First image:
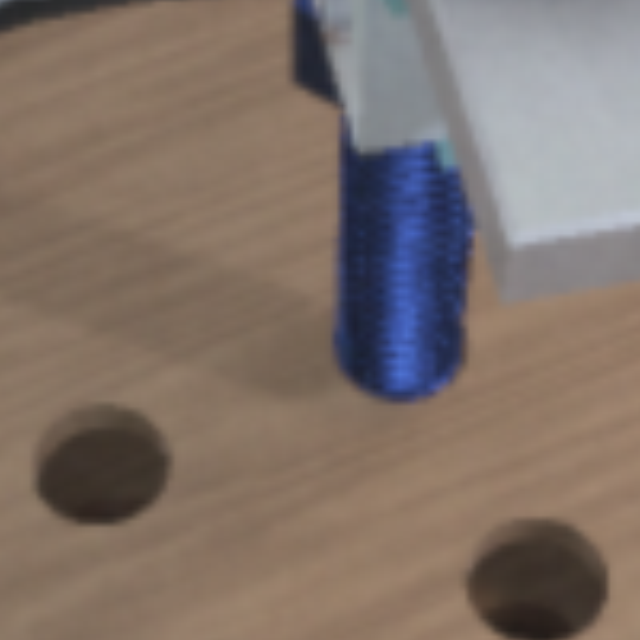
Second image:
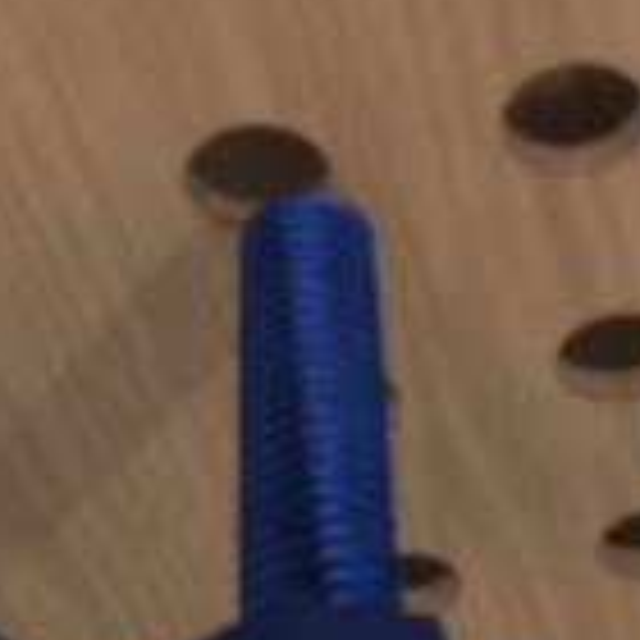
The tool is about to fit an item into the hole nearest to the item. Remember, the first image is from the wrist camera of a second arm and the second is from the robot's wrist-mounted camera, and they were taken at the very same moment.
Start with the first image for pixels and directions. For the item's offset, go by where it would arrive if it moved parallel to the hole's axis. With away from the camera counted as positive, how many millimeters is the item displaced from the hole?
-4.4 mm
